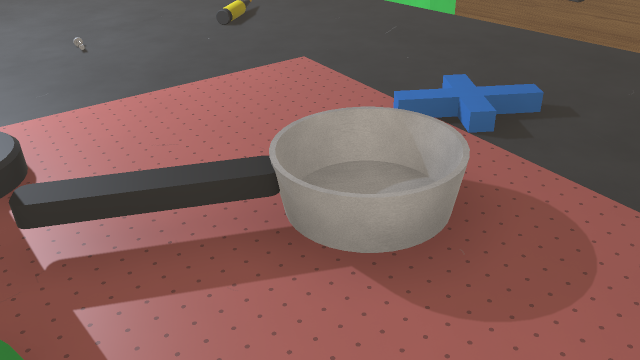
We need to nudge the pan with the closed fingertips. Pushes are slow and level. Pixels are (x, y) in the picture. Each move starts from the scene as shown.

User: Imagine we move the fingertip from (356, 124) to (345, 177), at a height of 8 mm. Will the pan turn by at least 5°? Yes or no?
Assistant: No

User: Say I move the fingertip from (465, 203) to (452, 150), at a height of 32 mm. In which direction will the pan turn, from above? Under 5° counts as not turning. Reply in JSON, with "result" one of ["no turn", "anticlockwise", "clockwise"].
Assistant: {"result": "anticlockwise"}

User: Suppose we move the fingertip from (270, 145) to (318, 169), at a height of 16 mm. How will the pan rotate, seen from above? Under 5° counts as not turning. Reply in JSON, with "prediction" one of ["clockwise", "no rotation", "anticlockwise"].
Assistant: {"prediction": "no rotation"}

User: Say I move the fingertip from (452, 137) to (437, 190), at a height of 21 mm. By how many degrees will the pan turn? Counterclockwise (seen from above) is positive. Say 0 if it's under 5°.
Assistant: -33

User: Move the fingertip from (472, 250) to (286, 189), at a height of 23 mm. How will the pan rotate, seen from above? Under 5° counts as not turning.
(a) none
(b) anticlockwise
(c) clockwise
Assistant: c
